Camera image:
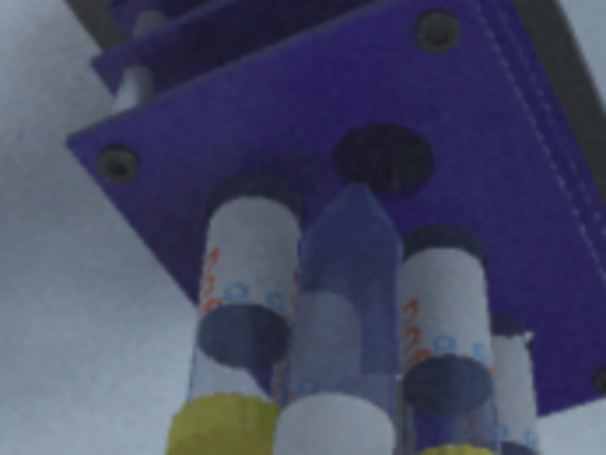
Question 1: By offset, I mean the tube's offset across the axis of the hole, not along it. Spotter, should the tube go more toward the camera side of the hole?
No
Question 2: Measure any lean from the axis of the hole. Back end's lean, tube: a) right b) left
b
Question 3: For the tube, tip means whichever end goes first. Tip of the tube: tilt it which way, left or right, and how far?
3.1° to the left
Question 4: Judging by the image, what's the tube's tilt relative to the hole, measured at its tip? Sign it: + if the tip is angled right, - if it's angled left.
3.1°
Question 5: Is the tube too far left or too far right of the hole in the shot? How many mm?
Left, 3.4 mm
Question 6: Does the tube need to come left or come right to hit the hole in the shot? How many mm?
Right, 3.4 mm
